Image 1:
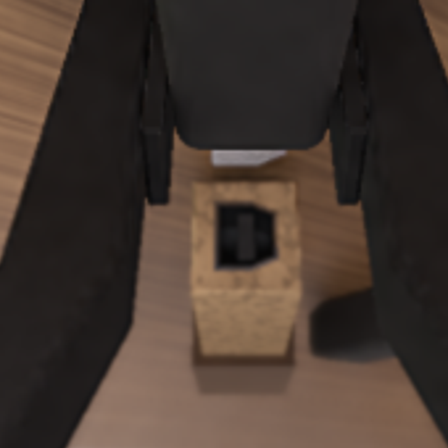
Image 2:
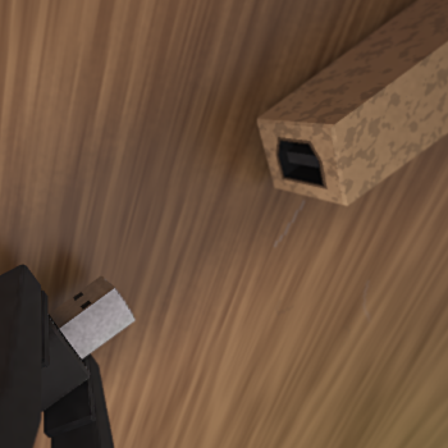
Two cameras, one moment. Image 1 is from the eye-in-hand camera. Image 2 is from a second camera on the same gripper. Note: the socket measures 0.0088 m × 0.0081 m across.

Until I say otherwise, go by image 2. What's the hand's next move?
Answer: It's lined up and straight, so slide it straight in.
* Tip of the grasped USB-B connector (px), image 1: (249, 128)
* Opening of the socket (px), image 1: (245, 235)
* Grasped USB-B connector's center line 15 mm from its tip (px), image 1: (251, 62)
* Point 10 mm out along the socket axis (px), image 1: (246, 213)
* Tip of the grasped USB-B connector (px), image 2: (117, 295)
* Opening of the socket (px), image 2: (298, 162)
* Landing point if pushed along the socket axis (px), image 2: (299, 162)
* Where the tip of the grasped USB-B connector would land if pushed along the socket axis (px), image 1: (245, 235)
